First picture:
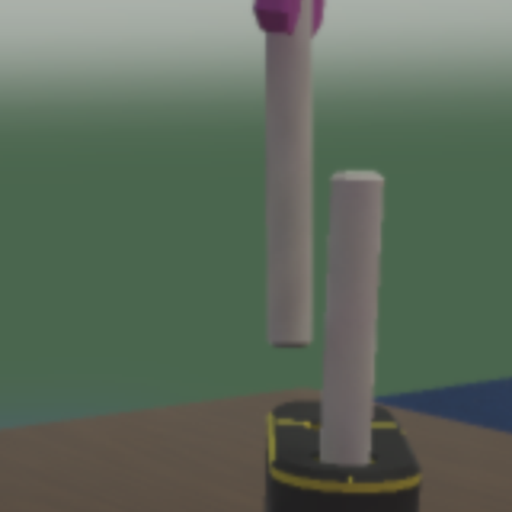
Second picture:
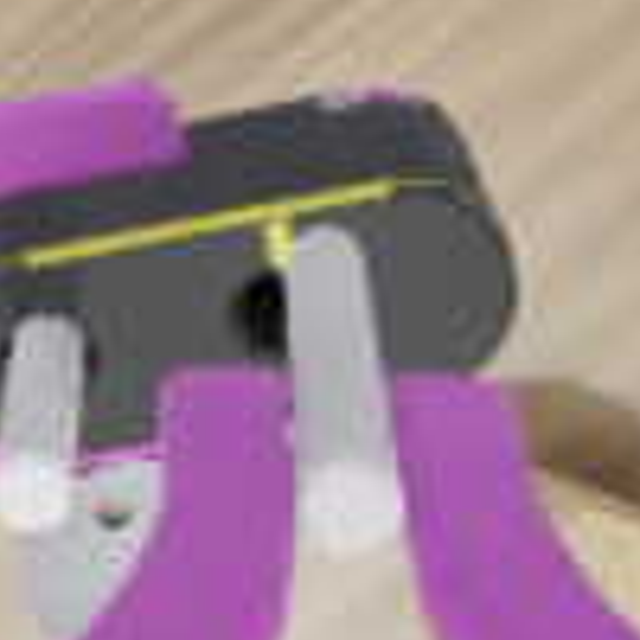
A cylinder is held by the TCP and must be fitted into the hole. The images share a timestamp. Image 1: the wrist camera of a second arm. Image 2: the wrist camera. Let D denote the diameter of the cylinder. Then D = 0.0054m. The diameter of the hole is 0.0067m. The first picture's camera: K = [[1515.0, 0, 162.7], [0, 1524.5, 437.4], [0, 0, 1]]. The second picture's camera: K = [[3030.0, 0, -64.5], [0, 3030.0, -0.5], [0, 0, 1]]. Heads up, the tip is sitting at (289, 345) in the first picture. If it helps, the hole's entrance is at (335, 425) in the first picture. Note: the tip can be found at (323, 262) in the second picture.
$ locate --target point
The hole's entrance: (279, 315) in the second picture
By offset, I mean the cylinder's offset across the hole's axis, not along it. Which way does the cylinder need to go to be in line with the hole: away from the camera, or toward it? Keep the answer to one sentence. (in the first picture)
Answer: It needs to go toward the camera.
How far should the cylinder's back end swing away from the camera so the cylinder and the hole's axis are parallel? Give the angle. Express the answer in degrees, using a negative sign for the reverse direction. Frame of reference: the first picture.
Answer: +1
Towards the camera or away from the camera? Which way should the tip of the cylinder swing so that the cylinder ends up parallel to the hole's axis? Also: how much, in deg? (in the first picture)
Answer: Towards, 1 degree
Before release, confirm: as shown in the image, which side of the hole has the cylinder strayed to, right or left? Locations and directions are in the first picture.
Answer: Left
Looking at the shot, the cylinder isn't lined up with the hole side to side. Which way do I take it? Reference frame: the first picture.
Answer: Right
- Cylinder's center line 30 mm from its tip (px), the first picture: (288, 86)
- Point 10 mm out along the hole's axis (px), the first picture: (339, 340)
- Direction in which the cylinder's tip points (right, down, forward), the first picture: [0.02, 0.98, 0.22]
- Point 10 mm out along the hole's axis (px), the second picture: (284, 354)
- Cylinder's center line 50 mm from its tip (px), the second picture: (346, 468)
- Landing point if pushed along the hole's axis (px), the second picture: (317, 231)
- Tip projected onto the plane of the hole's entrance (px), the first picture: (287, 417)
